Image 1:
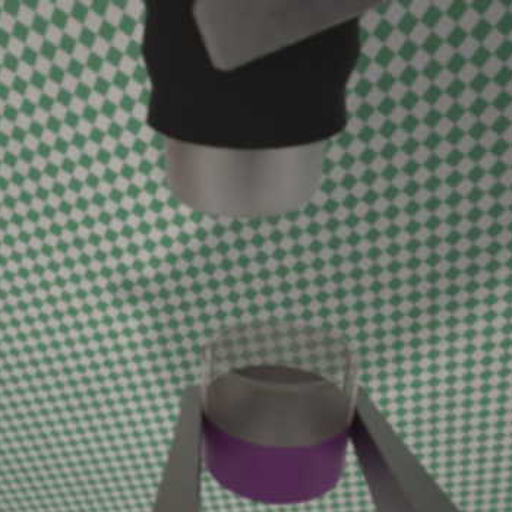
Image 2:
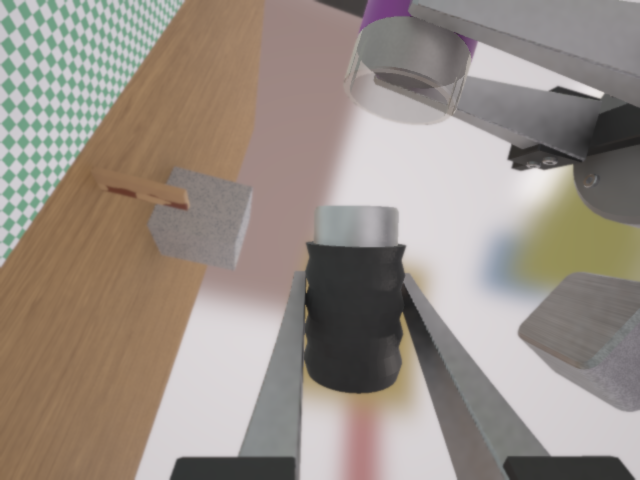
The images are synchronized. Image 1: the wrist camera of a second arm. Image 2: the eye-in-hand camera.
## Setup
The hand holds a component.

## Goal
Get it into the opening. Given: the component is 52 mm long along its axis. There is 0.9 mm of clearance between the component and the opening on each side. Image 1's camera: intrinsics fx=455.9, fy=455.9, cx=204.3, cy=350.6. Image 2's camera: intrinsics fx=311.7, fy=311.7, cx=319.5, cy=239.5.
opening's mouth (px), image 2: (397, 100)
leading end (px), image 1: (242, 185)
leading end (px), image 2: (356, 207)
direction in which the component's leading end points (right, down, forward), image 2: [0.02, -1.00, -0.06]
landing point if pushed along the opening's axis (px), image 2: (386, 110)
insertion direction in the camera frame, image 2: [0.29, -0.96, -0.04]
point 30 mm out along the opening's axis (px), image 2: (365, 203)
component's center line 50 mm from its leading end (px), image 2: (351, 364)
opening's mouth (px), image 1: (279, 348)
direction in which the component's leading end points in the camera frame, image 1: [0.00, 0.74, 0.67]
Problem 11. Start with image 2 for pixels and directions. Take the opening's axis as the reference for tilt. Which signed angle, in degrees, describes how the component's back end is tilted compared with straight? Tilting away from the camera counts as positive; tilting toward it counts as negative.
+2.2°
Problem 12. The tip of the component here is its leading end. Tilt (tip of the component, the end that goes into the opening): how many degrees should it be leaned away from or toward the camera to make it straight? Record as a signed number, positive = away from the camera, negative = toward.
2.2°
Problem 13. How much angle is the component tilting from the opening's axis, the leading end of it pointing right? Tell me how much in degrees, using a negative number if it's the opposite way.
-15.6
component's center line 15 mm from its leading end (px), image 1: (247, 88)
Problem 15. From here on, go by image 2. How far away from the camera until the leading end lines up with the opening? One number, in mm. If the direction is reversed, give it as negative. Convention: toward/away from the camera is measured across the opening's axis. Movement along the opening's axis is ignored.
-8.1
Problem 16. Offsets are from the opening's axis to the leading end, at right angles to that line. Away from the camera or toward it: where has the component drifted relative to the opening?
Away from it
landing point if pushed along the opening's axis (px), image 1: (237, 347)
